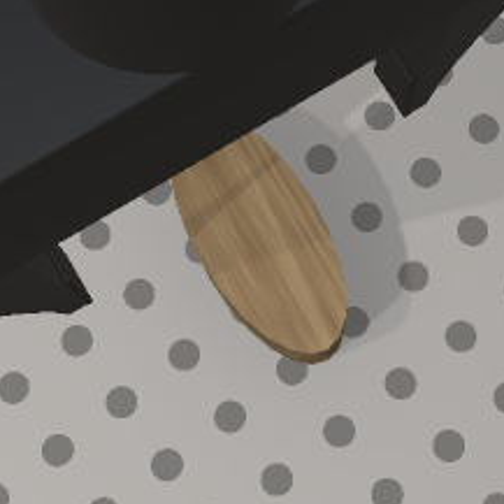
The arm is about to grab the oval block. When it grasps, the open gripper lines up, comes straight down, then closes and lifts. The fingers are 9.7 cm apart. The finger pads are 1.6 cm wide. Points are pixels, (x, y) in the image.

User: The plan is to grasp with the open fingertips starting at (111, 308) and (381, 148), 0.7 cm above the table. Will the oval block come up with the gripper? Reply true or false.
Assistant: true
